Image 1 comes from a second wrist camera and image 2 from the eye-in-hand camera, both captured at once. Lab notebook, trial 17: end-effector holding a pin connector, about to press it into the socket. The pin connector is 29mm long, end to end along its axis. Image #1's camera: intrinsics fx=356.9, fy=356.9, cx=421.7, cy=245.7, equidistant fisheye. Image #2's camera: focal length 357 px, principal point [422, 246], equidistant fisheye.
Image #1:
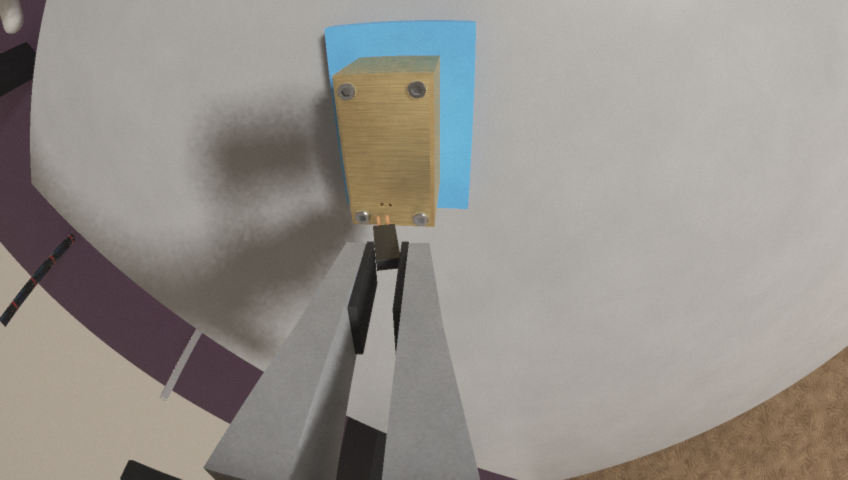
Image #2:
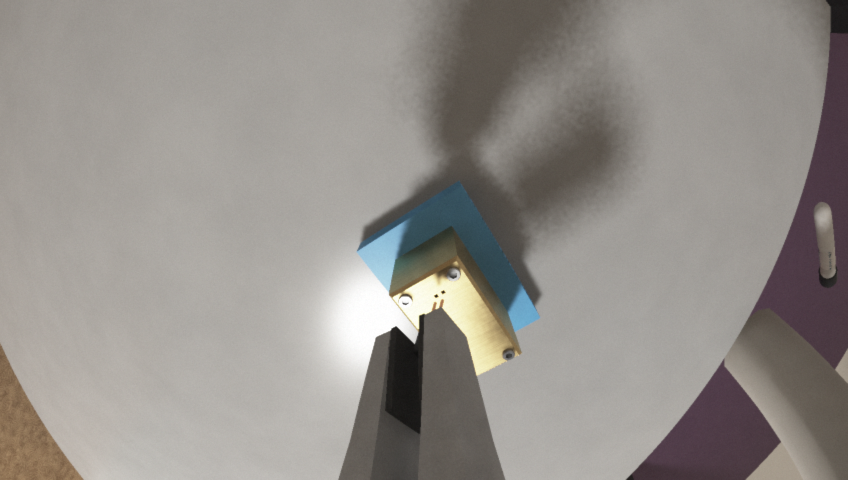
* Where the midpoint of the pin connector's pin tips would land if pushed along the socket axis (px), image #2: [438, 292]
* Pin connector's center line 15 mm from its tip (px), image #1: [385, 239]
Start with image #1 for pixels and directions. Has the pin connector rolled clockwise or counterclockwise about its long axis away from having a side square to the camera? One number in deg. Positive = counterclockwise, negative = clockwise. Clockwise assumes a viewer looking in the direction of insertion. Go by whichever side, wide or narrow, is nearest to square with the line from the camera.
-2
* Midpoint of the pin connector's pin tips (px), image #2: [439, 301]
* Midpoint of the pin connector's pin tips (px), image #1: [382, 217]
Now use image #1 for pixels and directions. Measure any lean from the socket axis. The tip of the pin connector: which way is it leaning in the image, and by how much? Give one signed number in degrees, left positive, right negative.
13°
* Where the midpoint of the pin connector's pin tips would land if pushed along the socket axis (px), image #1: [385, 207]
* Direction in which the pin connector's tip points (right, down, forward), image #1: [-0.16, -0.60, 0.79]
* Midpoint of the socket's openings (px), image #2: [439, 294]
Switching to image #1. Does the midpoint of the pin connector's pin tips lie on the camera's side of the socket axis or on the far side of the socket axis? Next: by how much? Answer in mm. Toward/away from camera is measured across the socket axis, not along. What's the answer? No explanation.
0.9 mm to the far side
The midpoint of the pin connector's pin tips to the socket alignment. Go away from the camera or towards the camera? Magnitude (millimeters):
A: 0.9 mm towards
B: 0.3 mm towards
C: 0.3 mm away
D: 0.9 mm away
A
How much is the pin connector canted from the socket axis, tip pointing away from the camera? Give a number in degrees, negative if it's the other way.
7
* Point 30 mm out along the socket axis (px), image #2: [442, 336]
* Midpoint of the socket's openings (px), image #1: [385, 205]
